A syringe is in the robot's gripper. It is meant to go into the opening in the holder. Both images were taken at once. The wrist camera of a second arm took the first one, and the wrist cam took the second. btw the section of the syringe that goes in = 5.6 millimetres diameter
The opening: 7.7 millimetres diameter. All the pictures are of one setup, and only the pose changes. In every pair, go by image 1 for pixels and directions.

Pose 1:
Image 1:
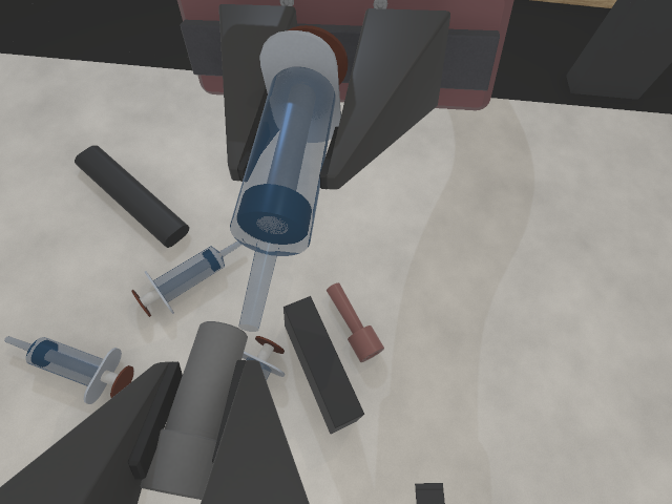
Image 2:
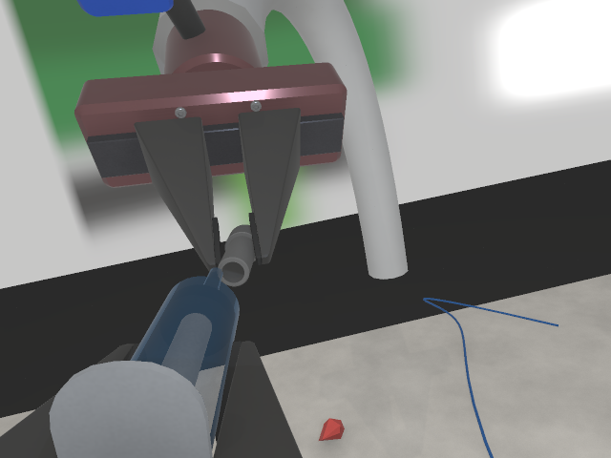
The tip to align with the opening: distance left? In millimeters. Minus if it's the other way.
5.0
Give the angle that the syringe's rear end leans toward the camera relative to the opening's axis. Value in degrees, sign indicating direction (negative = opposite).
-1
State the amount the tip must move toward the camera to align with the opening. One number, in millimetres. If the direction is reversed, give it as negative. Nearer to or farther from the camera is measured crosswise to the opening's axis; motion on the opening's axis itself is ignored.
-2.1
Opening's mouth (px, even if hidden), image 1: x=224, y=330
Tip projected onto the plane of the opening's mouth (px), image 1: x=247, y=333
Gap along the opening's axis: 1.2 mm

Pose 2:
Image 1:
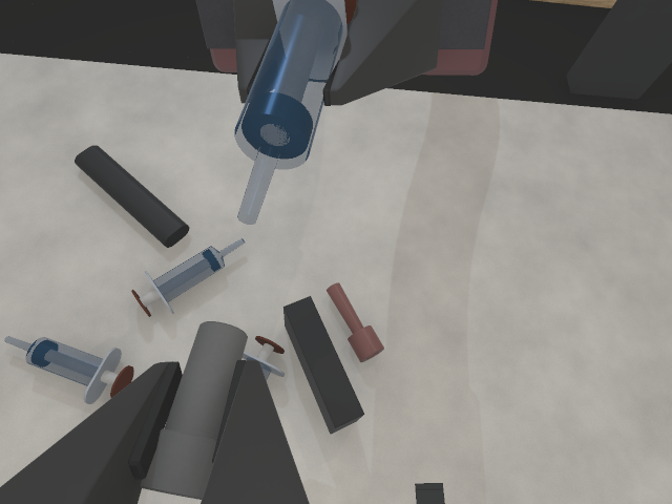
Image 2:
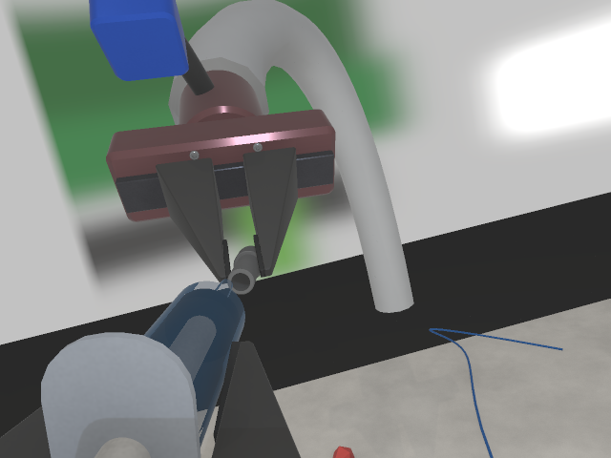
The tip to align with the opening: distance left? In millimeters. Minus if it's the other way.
-2.8
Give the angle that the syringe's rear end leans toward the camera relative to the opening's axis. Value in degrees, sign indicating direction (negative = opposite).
0
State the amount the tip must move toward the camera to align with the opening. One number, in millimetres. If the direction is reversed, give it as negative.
-7.0
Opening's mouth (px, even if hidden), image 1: x=224, y=330
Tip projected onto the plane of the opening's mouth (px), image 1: x=214, y=317
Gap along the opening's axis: 25.1 mm

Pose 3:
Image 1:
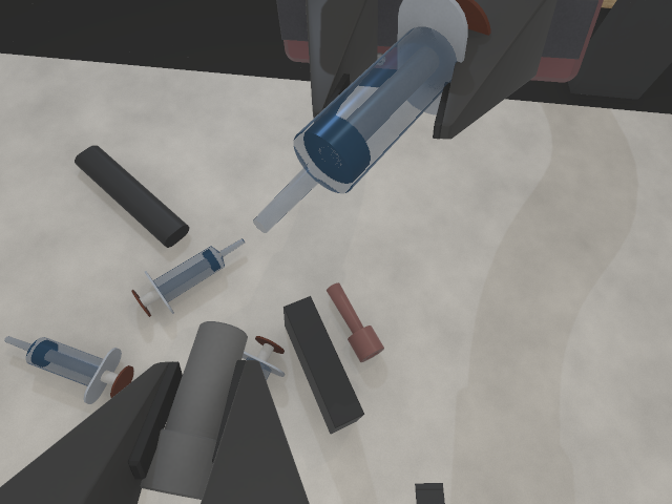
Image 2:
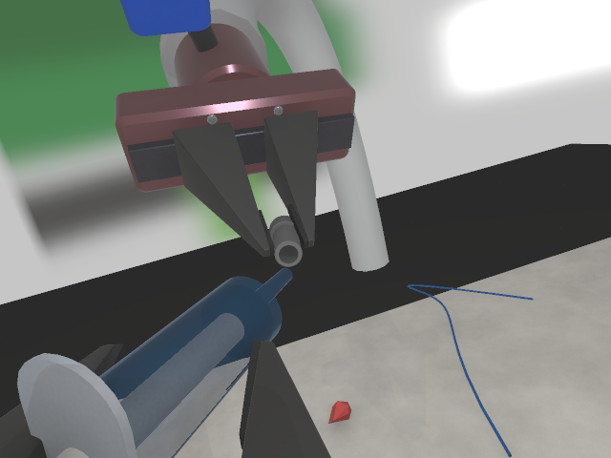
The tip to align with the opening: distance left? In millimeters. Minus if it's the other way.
0.7
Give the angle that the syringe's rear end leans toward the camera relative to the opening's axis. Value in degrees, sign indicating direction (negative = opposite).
11
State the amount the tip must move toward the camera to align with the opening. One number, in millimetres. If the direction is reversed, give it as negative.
-3.8
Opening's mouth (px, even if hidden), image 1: x=224, y=330
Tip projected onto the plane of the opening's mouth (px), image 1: x=229, y=326
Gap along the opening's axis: 26.1 mm
